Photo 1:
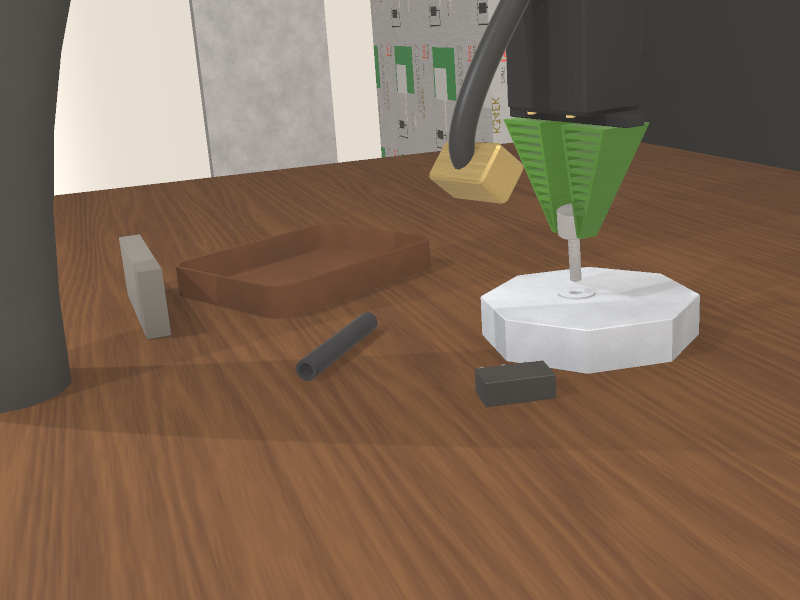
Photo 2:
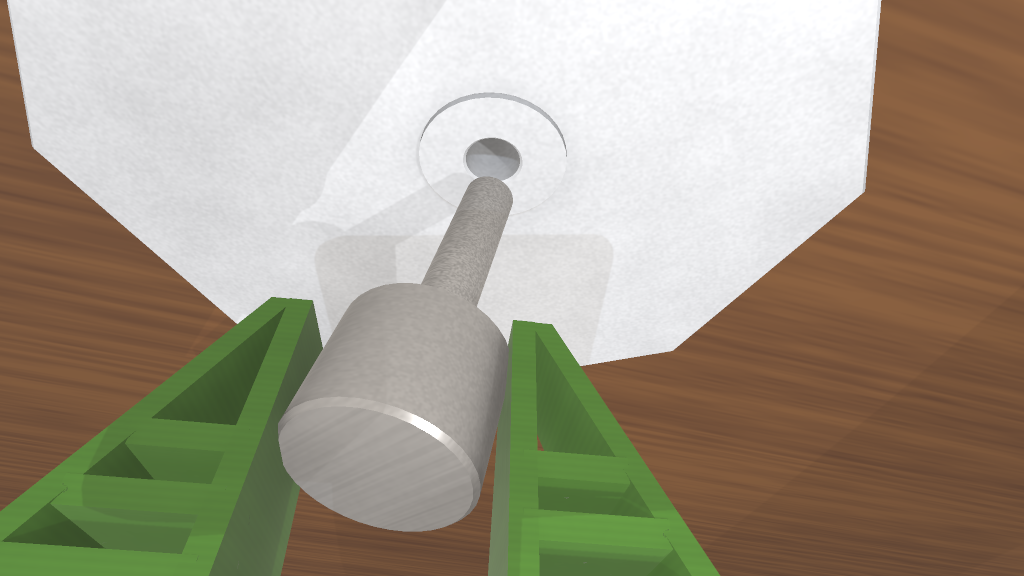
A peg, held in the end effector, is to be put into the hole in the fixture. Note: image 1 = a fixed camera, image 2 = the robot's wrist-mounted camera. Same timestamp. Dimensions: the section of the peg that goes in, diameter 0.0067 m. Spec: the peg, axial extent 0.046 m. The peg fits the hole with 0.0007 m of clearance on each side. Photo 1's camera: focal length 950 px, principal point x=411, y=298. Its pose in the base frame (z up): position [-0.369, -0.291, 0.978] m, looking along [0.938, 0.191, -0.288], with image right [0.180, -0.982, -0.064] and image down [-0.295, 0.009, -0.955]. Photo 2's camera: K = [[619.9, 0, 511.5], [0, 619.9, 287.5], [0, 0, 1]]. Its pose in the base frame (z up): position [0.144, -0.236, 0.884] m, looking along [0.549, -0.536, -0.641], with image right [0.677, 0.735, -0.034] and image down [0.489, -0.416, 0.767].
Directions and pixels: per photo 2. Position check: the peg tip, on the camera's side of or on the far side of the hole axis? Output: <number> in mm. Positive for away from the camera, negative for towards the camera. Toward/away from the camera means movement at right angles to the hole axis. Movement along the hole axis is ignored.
-0.3
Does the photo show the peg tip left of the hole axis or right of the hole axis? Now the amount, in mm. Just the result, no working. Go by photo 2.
Left, 0.1 mm
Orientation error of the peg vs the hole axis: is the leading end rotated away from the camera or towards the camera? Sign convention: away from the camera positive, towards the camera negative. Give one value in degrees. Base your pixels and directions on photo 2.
11
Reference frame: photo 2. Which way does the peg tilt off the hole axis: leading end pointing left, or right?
Right
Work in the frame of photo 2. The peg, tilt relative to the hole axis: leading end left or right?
Right
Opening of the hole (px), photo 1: x=576, y=292
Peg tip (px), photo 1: x=575, y=278
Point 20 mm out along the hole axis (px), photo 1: x=575, y=259
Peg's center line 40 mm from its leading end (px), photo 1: x=572, y=218
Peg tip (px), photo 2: x=489, y=198
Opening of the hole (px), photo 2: x=492, y=162
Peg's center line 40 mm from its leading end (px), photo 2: x=397, y=420
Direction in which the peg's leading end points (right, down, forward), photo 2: [0.18, -0.61, 0.77]
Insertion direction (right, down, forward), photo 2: [0.03, -0.77, 0.64]
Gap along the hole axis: 8.3 mm
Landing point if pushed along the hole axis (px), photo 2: x=492, y=160
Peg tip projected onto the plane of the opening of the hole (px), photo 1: x=576, y=292
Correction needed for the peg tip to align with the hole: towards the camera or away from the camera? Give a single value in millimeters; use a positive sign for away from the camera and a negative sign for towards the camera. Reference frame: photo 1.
0.3
